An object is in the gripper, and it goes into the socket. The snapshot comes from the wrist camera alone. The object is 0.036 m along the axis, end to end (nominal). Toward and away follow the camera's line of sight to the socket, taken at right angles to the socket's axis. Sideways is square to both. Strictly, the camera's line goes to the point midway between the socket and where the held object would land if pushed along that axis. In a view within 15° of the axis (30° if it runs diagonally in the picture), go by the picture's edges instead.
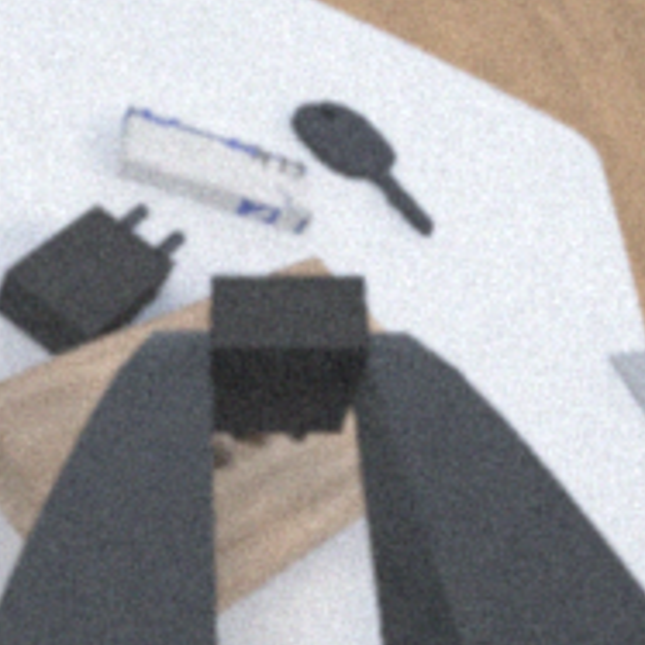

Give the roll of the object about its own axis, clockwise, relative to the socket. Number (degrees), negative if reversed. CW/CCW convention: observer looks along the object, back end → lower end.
39
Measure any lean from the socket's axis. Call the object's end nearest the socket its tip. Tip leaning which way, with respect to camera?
Away from the camera.
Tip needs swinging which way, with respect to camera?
Toward the camera.
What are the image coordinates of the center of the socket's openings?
(235, 442)
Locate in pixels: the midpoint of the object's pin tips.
(269, 432)
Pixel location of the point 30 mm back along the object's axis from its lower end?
(285, 335)
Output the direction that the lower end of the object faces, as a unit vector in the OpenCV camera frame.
[0.00, 0.40, 0.92]
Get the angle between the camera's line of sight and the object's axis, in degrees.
22°
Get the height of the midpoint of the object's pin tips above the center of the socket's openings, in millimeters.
4.8 mm
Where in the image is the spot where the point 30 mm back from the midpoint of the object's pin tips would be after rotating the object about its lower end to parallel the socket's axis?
(376, 288)
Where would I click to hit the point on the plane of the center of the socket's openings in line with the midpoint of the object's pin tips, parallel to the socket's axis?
(254, 452)
